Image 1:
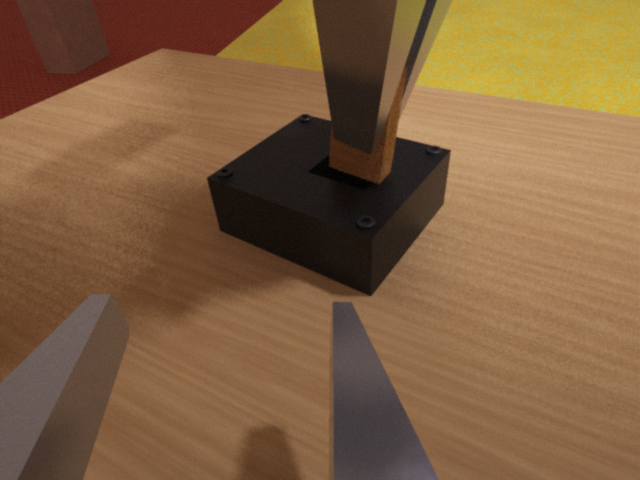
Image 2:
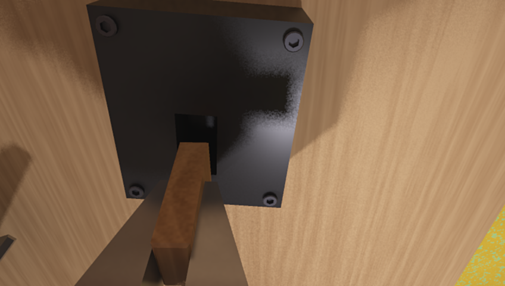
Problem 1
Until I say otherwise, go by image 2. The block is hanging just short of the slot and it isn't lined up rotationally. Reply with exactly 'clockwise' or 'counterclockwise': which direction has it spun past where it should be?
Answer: counterclockwise

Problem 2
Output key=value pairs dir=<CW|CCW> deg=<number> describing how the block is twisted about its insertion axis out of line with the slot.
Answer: dir=CCW deg=2.8

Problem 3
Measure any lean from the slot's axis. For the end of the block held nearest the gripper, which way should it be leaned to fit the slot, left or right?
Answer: left

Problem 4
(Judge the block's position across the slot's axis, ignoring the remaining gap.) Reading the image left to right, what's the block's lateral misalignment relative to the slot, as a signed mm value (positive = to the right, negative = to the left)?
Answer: +1.9 mm

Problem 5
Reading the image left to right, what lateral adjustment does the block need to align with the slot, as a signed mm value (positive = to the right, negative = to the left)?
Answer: -1.9 mm

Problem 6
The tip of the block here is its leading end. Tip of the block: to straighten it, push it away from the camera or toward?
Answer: Away

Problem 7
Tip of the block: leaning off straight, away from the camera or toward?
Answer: Toward

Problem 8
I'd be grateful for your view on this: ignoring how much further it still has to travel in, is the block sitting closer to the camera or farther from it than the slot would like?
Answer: farther

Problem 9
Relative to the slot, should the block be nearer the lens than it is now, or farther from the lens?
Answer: Nearer

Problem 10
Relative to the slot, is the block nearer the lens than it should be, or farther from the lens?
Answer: Farther
